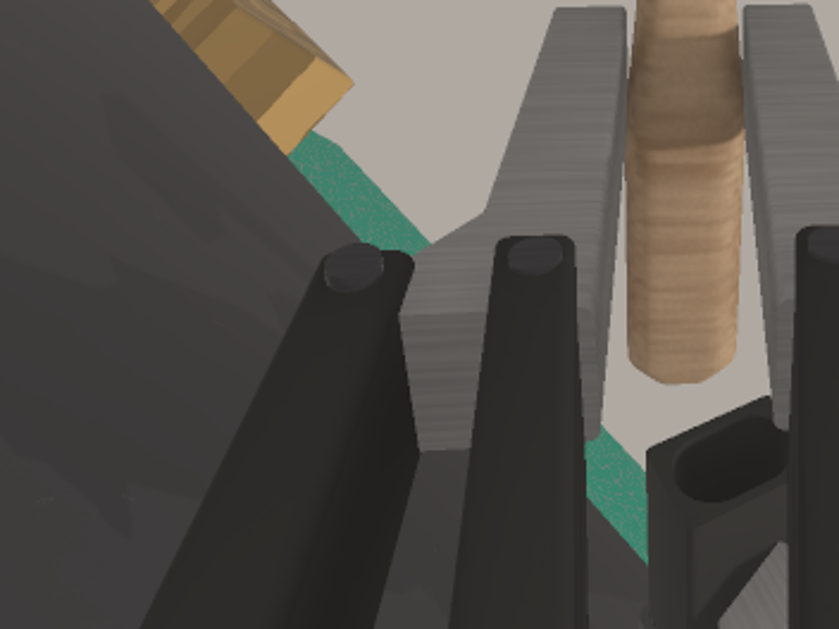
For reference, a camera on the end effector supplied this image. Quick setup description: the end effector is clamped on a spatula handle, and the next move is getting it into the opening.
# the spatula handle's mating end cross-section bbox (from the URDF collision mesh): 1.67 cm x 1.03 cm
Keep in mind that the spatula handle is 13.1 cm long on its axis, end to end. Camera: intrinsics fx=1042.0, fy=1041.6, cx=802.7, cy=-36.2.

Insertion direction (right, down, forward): [-0.05, 0.91, 0.40]
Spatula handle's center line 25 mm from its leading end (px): [683, 238]
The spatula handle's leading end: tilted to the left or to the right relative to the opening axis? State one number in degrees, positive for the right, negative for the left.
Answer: -0.5
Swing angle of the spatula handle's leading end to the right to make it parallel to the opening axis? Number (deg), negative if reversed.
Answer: +0.5
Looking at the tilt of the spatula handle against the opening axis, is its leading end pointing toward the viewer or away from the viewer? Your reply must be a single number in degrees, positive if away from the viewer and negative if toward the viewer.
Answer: -0.3
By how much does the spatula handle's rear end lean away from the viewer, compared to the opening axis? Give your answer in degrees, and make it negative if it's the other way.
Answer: +0.3
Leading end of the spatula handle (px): [682, 368]
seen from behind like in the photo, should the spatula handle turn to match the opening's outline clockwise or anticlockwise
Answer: anticlockwise
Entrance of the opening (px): [732, 457]
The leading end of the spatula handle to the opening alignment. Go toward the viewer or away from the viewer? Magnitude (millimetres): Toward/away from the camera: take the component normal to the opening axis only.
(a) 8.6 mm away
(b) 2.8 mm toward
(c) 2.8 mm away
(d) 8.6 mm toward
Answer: d
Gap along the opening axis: 9.4 mm
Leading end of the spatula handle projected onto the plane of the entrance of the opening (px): [682, 413]
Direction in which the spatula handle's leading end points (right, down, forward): [-0.06, 0.92, 0.40]
